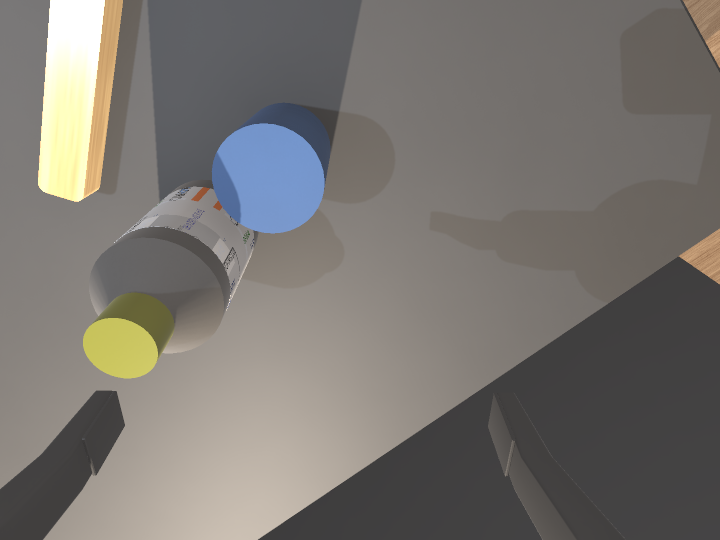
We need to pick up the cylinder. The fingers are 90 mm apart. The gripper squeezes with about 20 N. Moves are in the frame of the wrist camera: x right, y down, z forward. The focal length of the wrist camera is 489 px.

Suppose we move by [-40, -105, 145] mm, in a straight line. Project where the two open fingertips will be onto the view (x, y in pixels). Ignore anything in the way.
[177, 137] and [344, 139]

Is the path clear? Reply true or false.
true
